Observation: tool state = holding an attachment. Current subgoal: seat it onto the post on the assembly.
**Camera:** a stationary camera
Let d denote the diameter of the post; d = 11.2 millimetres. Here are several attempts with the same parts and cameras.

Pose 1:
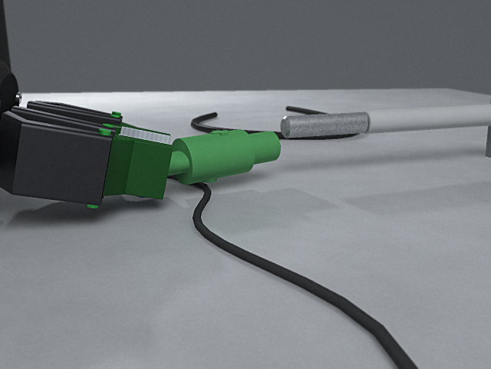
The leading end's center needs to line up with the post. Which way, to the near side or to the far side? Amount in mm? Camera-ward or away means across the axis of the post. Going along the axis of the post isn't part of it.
2 mm to the near side
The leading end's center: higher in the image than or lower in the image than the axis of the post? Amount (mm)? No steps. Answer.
9 mm lower
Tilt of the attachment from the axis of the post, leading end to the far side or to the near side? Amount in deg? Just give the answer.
15° to the far side
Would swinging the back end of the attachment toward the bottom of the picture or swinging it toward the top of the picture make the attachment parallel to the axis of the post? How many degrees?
5° up
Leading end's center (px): x=271, y=145
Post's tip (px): x=283, y=127
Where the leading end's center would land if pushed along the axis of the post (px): x=283, y=145

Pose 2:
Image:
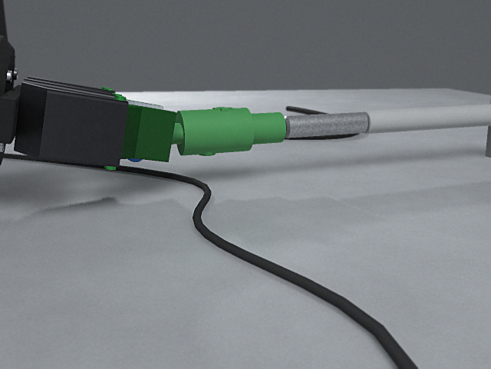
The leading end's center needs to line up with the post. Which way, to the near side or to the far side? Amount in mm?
0 mm
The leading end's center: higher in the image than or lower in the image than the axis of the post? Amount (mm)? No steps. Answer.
0 mm
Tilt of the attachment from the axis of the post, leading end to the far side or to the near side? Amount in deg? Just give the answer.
0°
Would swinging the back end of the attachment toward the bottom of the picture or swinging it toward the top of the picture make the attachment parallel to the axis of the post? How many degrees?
0°
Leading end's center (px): x=280, y=127
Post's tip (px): x=283, y=127
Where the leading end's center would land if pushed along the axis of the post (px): x=283, y=127

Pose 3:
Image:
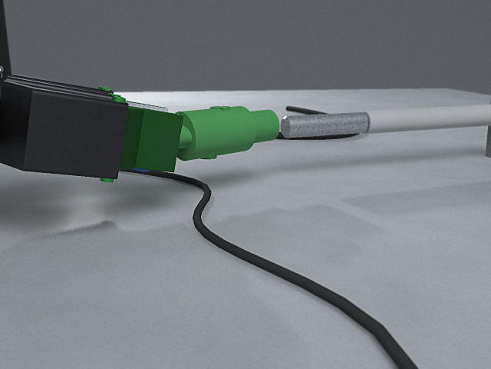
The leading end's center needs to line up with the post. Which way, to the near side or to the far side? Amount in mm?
4 mm to the far side
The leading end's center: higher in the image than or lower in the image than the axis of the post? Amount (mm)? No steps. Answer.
1 mm higher
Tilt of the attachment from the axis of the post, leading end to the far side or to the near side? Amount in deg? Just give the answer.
21° to the far side
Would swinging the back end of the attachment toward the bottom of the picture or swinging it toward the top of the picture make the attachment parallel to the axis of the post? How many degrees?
3° up
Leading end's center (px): x=269, y=125
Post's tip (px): x=283, y=127
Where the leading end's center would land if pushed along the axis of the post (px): x=286, y=124

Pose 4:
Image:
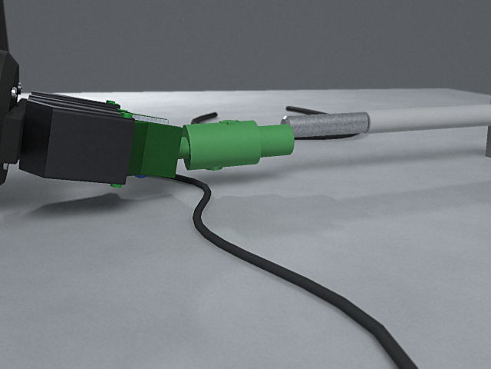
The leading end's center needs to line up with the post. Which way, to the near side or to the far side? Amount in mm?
7 mm to the far side
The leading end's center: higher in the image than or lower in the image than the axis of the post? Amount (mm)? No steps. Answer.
6 mm lower
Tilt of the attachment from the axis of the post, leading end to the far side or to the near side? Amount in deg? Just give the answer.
2° to the near side
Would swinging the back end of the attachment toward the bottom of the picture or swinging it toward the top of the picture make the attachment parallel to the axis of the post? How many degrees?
1° up
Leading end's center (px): x=288, y=139
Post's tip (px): x=283, y=127
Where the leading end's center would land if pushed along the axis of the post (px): x=289, y=139

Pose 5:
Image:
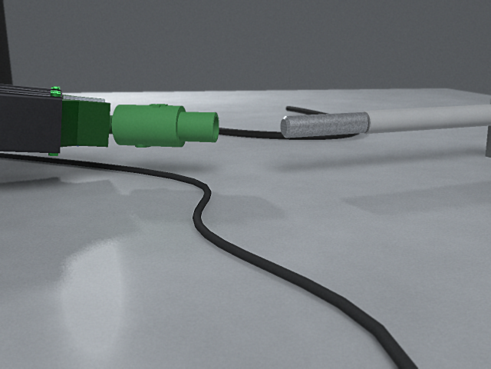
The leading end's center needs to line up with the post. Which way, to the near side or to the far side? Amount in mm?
13 mm to the near side
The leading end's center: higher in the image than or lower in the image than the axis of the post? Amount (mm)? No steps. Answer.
2 mm higher
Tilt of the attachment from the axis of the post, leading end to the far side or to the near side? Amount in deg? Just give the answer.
29° to the near side
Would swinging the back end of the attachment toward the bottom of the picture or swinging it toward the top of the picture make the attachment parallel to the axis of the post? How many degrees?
5° down
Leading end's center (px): x=216, y=127
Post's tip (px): x=283, y=127
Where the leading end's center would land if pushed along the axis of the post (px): x=273, y=124

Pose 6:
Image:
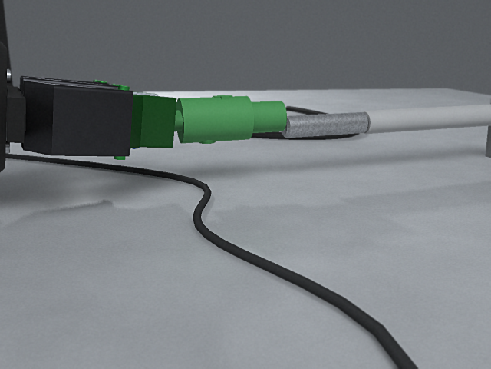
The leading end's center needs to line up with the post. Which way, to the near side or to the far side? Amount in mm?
1 mm to the far side
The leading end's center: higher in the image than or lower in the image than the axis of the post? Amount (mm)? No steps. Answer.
6 mm higher
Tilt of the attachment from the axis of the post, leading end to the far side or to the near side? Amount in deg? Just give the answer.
2° to the near side
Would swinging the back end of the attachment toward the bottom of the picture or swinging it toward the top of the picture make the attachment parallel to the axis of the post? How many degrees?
0°
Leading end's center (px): x=281, y=116
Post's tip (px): x=283, y=127
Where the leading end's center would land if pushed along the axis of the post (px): x=283, y=116

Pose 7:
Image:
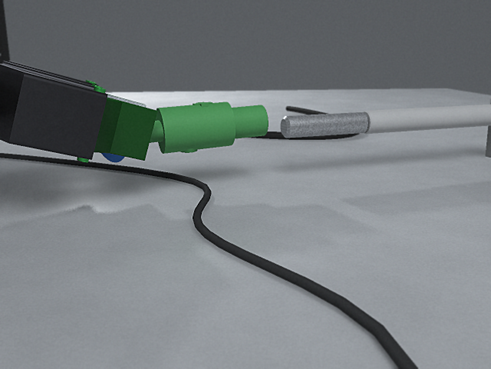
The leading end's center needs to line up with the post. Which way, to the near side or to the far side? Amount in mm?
1 mm to the far side
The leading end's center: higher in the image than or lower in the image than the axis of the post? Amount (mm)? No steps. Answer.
4 mm higher
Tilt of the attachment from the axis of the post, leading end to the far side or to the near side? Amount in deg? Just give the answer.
1° to the far side
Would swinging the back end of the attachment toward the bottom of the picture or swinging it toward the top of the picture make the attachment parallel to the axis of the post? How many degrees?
3° up
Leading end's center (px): x=262, y=120
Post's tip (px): x=283, y=127
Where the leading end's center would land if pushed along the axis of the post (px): x=283, y=119
